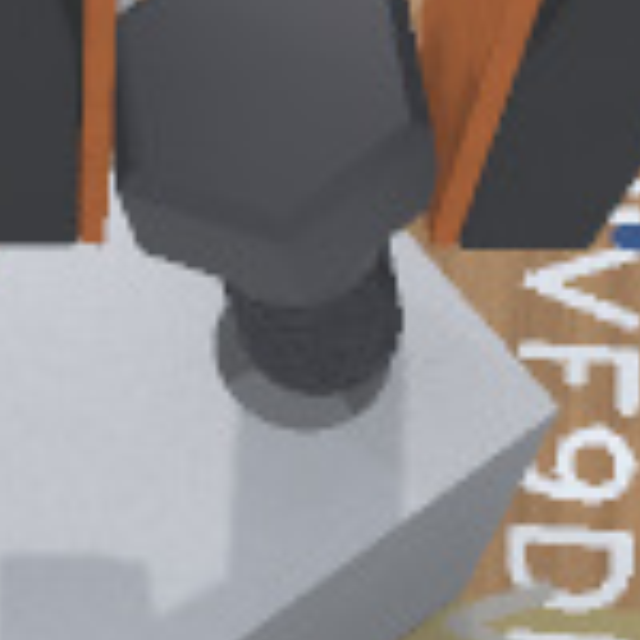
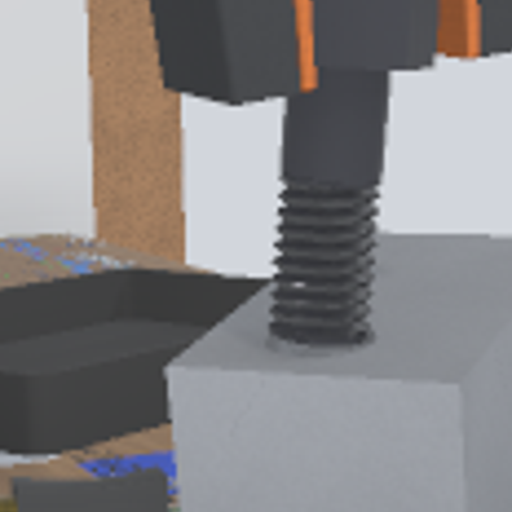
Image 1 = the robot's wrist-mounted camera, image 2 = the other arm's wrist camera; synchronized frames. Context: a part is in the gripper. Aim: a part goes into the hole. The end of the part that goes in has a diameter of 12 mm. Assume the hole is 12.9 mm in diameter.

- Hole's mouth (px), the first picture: (302, 347)
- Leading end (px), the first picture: (321, 323)
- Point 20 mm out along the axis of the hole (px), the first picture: (328, 242)
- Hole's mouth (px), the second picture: (320, 339)
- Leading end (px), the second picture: (317, 335)
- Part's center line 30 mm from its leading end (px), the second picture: (338, 74)
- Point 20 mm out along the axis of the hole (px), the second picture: (308, 172)
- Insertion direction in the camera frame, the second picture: [0.10, 0.95, 0.28]
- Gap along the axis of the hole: 1.1 mm
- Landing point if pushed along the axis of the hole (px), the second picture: (318, 344)
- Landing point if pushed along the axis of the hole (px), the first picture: (319, 328)
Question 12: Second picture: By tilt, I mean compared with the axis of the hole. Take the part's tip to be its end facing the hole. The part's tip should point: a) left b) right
b
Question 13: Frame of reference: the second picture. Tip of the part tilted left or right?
Left
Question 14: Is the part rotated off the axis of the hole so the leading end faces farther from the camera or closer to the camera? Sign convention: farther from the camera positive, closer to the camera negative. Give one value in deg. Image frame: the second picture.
-6
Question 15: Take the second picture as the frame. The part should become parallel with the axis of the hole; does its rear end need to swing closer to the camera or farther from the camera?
Closer
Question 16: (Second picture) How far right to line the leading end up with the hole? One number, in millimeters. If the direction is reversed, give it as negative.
0.3
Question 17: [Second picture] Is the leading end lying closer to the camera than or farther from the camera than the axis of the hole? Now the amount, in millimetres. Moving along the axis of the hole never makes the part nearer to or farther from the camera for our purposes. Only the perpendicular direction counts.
Closer, 2.0 mm
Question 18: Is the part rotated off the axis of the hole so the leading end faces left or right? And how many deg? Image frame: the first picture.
Right, 10°
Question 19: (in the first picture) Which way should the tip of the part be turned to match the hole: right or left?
Left
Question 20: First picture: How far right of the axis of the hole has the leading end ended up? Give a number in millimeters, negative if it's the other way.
0.9
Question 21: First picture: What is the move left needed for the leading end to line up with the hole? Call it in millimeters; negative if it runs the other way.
0.9
